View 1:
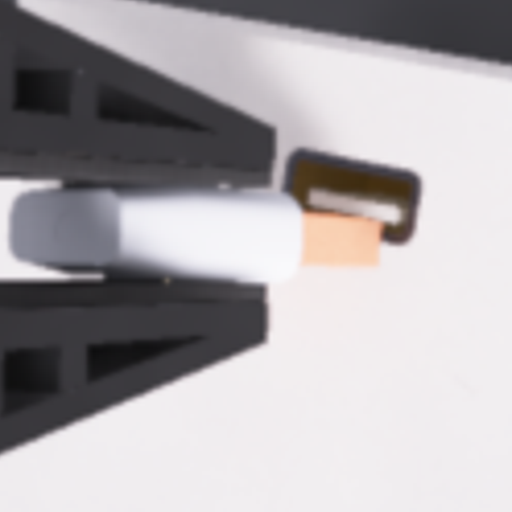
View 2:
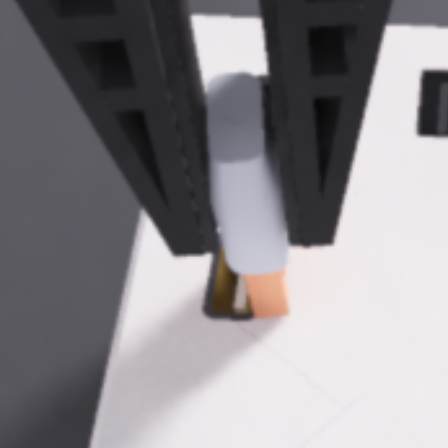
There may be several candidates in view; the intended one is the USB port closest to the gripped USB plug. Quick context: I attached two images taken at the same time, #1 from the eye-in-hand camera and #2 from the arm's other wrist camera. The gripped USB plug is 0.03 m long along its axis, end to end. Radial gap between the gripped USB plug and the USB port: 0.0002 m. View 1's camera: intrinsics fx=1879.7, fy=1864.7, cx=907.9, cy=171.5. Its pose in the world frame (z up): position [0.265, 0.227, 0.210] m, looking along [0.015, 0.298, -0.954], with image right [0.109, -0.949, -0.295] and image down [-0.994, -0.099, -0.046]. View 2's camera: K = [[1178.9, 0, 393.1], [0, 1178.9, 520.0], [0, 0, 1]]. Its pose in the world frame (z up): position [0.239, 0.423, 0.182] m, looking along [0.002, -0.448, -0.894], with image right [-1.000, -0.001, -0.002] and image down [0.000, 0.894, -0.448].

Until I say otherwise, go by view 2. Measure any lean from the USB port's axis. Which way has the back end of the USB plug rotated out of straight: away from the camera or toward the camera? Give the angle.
Toward the camera, 5.2°
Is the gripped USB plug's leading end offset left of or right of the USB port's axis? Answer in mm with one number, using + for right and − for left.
4.1
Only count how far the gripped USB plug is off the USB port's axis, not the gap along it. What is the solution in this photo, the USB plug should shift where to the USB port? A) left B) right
A
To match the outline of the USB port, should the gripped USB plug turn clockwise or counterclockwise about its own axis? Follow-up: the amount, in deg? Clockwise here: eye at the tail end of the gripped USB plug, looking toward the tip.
Clockwise, 9.5°
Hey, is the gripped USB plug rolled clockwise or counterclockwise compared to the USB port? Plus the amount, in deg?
Counterclockwise, 9.5°
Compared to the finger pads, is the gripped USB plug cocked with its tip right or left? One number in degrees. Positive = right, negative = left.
1.7
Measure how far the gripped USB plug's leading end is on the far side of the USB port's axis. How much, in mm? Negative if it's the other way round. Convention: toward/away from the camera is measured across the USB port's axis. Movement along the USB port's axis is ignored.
-2.0
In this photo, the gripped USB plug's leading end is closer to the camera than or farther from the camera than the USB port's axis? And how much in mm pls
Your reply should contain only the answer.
Closer, 2.0 mm
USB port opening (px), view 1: [350, 196]
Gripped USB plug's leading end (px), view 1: [328, 242]
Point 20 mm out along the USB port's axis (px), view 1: [207, 188]
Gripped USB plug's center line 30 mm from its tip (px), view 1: [66, 227]
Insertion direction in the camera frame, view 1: [0.29, 0.05, 0.95]
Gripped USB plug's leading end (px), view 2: [269, 277]
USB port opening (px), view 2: [236, 273]
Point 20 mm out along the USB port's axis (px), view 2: [215, 161]
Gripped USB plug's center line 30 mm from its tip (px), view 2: [235, 118]
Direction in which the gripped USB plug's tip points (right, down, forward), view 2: [0.02, 0.36, 0.93]
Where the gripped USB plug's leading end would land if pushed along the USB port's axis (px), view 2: [270, 281]
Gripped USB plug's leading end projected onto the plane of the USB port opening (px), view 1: [333, 242]
